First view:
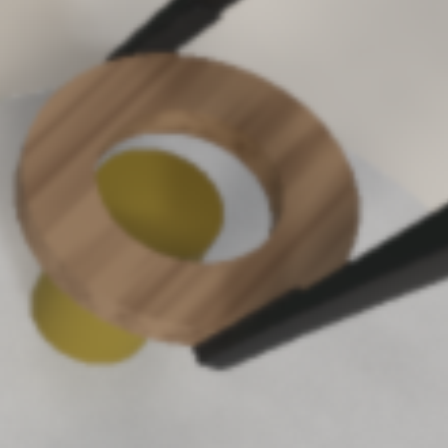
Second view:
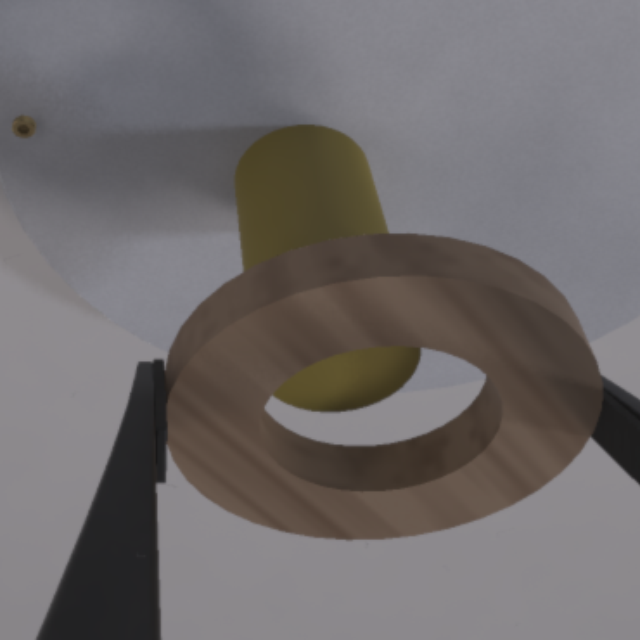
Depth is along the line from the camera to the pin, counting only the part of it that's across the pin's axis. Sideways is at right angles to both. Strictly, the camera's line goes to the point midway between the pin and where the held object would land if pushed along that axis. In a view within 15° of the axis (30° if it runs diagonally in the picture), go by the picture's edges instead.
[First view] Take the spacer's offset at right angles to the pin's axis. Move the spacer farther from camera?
Yes

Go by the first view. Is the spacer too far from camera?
No

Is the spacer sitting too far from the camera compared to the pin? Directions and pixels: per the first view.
No

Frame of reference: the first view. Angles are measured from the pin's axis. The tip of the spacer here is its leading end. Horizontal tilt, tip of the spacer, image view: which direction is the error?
Right

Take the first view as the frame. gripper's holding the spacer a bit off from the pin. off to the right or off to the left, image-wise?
to the right

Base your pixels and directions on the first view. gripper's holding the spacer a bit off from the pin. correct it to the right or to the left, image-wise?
to the left

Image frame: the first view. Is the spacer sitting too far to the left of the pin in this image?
No

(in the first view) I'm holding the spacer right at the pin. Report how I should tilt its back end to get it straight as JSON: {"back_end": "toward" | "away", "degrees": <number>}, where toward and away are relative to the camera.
{"back_end": "away", "degrees": 2.2}
